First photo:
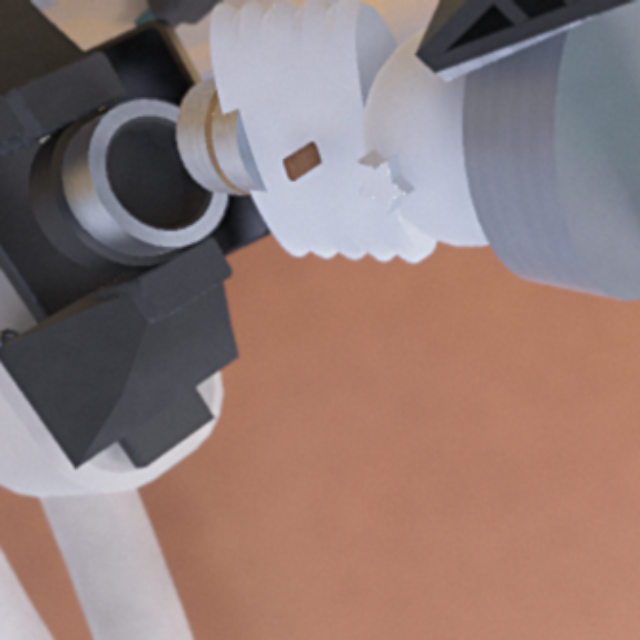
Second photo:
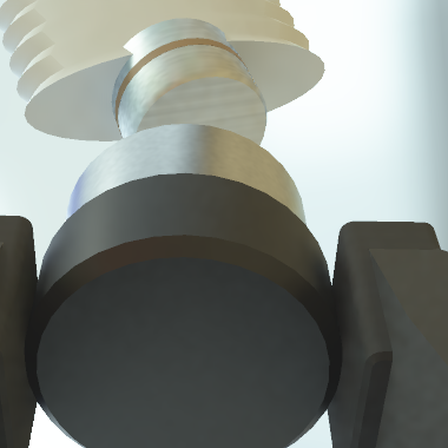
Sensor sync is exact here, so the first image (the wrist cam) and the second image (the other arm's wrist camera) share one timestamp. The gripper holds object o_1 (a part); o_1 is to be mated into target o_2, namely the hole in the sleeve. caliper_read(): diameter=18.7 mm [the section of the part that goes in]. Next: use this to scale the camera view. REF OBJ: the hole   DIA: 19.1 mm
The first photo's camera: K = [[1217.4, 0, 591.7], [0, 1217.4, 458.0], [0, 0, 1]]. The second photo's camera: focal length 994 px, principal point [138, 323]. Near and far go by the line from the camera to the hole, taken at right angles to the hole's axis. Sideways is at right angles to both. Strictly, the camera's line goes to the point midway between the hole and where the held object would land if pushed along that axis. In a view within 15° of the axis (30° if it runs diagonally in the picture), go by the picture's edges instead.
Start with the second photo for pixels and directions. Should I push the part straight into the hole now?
No. Tilt the part's back end 17° to the right and 9° further from the camera, pivoting on its tip. Move the part 1.8 mm to the left and 0.6 mm nearer to the camera. Then guide it straight in.
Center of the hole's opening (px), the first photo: [161, 173]
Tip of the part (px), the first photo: [217, 136]
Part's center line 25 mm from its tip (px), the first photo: [335, 136]
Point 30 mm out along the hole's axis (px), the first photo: [247, 135]
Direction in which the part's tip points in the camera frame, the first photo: [-0.88, -0.12, 0.46]
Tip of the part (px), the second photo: [200, 136]
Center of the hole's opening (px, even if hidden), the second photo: [184, 231]
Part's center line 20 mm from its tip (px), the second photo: [159, 53]
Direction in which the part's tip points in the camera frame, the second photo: [0.25, 0.71, -0.65]
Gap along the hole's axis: 23.0 mm
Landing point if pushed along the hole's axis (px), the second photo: [200, 236]
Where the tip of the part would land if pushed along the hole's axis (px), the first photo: [153, 165]
